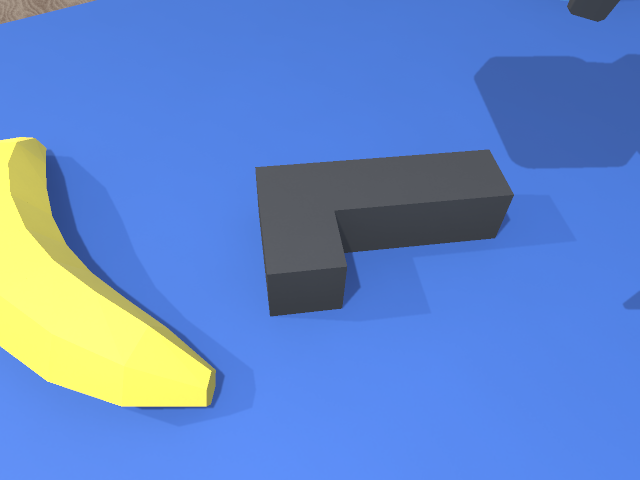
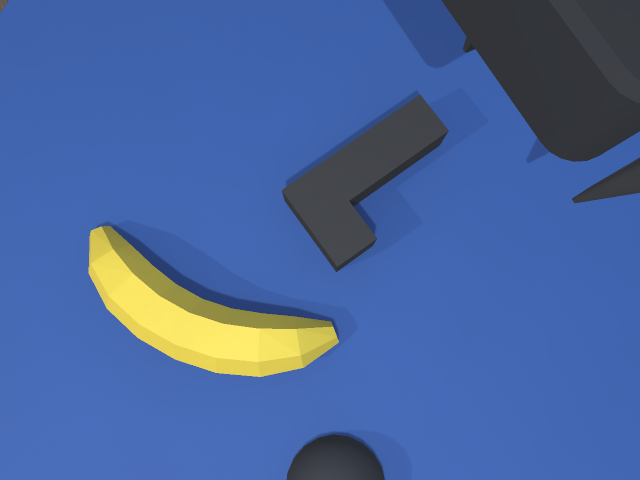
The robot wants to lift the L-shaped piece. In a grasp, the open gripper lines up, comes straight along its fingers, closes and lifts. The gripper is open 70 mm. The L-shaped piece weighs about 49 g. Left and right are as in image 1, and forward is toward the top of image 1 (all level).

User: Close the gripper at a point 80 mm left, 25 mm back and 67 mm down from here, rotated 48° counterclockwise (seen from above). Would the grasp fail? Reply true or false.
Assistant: true
